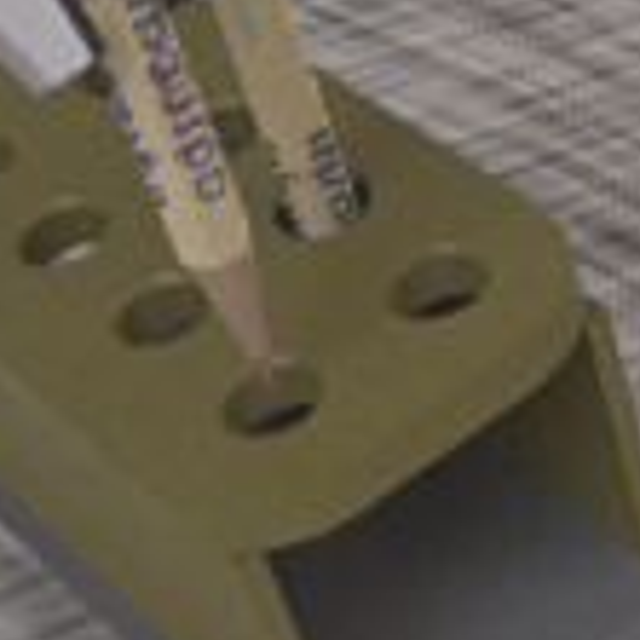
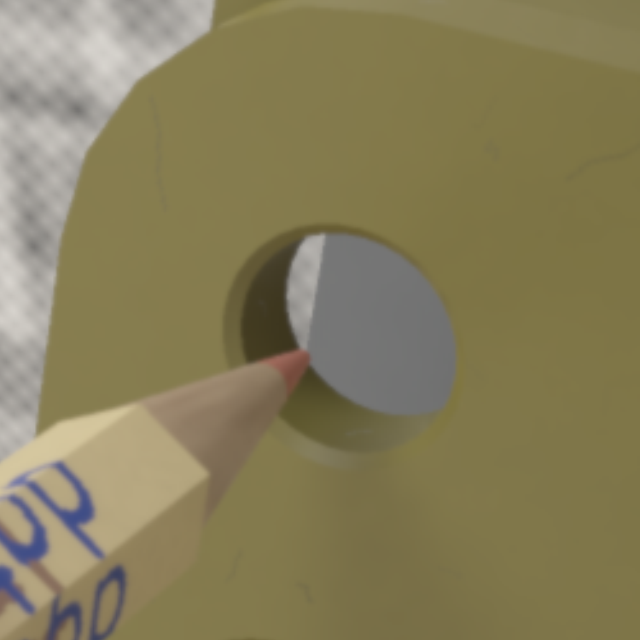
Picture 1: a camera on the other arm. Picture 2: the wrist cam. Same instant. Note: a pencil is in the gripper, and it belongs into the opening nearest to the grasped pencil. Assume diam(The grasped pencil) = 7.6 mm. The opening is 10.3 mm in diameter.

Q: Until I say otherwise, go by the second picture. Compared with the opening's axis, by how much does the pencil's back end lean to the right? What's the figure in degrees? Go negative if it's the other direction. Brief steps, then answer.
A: Leading end at [302, 357]
20 mm back along its center line: [100, 511]
If it were straight, that would be at [100, 511]
The difference has a component of 0.0 px to the right
At about 23.81 px/mm, that's 0.0 / 23.81 = 0.0 mm
Its back end leans asin(0.0 / 20) = 0° that way
Answer: 0
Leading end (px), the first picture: [271, 384]
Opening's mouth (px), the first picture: [271, 395]
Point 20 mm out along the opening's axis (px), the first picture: [207, 237]
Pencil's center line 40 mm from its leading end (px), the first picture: [135, 43]
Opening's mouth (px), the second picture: [340, 348]
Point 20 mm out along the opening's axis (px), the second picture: [146, 499]
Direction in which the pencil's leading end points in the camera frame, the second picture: [0.53, -0.22, 0.82]
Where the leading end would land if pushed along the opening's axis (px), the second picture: [319, 344]
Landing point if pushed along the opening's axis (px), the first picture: [277, 399]
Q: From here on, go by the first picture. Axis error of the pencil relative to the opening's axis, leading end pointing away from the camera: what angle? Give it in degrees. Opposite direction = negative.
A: 0
